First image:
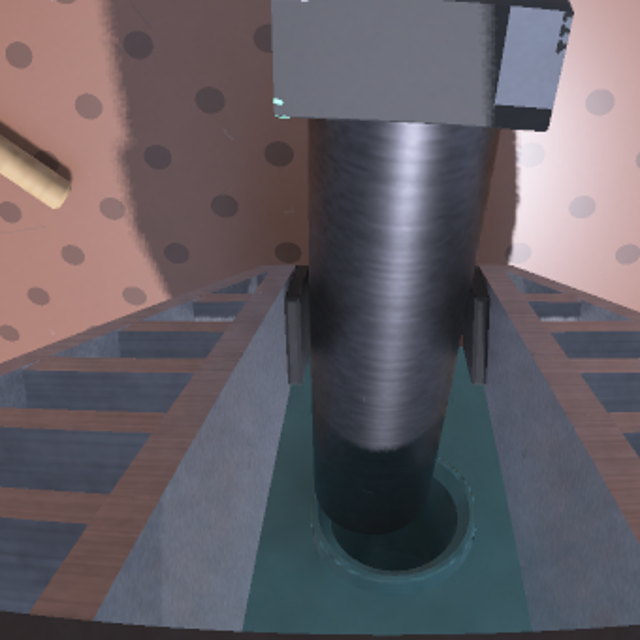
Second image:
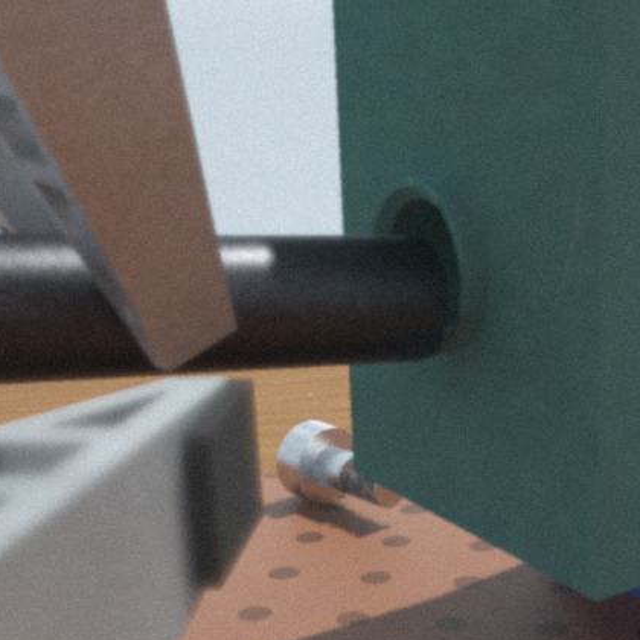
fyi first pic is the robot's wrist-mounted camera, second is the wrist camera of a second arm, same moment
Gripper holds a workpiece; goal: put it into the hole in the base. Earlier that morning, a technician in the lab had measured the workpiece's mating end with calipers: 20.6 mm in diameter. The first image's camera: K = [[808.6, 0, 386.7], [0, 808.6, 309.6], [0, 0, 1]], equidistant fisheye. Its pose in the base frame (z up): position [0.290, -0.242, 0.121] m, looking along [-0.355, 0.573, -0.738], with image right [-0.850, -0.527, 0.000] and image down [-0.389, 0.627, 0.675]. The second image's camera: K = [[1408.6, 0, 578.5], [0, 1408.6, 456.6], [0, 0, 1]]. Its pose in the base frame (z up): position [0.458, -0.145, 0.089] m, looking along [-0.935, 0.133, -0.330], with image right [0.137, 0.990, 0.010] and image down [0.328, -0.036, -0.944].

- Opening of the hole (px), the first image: (394, 509)
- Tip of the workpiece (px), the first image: (371, 483)
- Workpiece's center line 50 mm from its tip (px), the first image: (388, 291)
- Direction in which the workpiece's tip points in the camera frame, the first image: [-0.06, 0.66, 0.75]
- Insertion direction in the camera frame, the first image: [-0.02, 0.74, 0.67]
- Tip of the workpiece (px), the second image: (415, 298)
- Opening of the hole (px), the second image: (414, 268)
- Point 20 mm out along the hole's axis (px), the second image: (307, 284)
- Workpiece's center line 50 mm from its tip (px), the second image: (111, 306)
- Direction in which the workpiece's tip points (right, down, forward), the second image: [0.80, -0.09, 0.59]
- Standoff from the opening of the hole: 2.5 mm
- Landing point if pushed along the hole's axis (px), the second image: (428, 296)
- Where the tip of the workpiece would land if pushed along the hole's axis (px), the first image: (371, 491)

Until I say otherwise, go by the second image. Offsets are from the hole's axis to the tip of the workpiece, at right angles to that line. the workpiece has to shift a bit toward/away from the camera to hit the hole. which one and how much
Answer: away, 2.9 mm

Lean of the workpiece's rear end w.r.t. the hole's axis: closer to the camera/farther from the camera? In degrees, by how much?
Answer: Farther, 1°

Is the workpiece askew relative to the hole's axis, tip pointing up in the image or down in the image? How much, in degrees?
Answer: Down, 6°

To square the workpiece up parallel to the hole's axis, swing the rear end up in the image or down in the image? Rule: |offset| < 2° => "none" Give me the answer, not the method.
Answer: Down

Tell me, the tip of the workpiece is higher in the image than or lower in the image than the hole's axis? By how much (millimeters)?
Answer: Lower, 4.9 mm

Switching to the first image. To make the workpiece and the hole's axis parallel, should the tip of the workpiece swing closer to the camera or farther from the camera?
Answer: Closer

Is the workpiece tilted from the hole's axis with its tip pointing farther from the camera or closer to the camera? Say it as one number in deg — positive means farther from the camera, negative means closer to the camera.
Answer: +6
